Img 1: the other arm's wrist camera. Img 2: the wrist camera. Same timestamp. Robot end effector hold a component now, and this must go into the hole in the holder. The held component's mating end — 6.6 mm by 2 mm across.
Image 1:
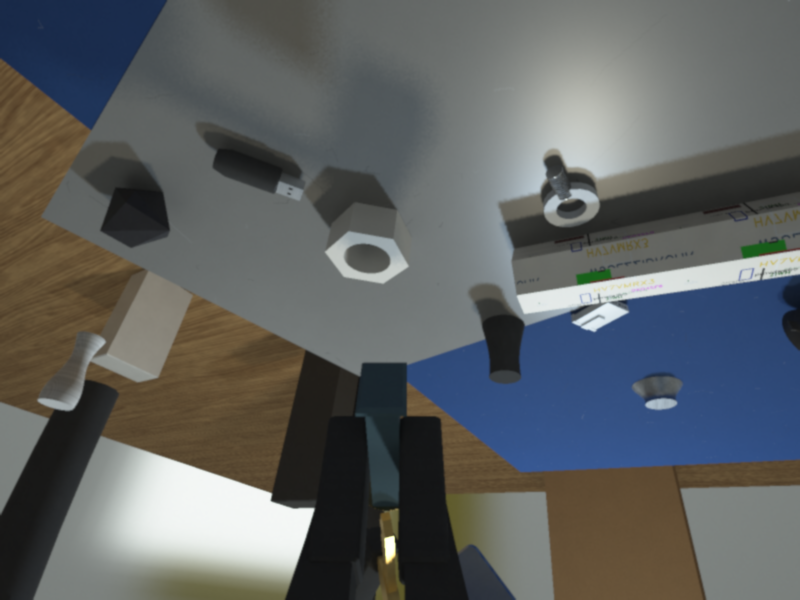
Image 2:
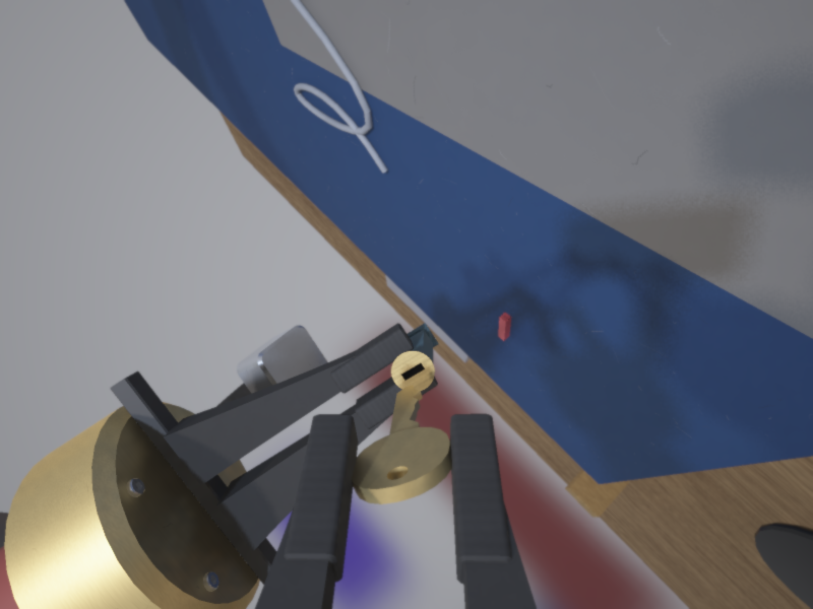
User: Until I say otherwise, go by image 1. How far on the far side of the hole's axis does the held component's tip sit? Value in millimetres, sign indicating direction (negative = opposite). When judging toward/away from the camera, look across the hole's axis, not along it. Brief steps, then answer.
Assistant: Image 1: tip at (385, 516), hole at (388, 484)
Image 2: tip at (410, 389), hole at (413, 371)
Let g be the gap along the axis, d the offset away from image 1's camera, and s the offset to the right in image 1
s ≈ -0.9 mm
In image 1 it looks 6.7 mm out along the axis: 0.59 g - 0.81 d - 0.01 s = 6.7
In image 2 it looks -0.2 mm across the axis (right is positive): 0.85 d - 0.53 s = -0.2
Solving: g = 10.2 mm, d = -0.8 mm
Answer: -0.8
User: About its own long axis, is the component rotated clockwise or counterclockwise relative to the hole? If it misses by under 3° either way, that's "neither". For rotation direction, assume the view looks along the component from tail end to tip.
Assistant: Clockwise
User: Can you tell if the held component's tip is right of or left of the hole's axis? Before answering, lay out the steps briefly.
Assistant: Tip at (385, 516), hole at (388, 484)
Gap along the axis ≈ 10.2 mm
Pushed straight in, it lands at (384, 487)
Its miss has a component of 4.2 px left
Scale that way ≈ 4.63 px/mm
Offset = 4.2 / 4.63 = 0.9 mm
Answer: Left
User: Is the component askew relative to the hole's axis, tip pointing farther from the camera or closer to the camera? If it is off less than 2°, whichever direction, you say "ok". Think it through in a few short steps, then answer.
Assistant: Tip at (385, 516)
30 mm back along its center line: (390, 586)
If it were straight, that would be at (390, 585)
The difference has a component of 1.1 px closer to the camera
At about 4.07 px/mm, that's 1.1 / 4.07 = 0.3 mm
Its tail end leans asin(0.3 / 30) = 1° that way, so its tip points farther from the camera
Answer: ok
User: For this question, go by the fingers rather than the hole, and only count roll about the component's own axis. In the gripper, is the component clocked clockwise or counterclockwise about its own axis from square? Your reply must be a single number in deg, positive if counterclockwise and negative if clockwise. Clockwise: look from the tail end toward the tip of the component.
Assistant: 16
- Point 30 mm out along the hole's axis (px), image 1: (392, 560)
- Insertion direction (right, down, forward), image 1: [-0.02, -0.85, -0.52]
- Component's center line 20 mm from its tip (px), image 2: (406, 423)
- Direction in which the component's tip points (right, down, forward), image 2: [0.06, -0.20, 0.98]
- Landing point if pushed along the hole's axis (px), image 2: (411, 375)
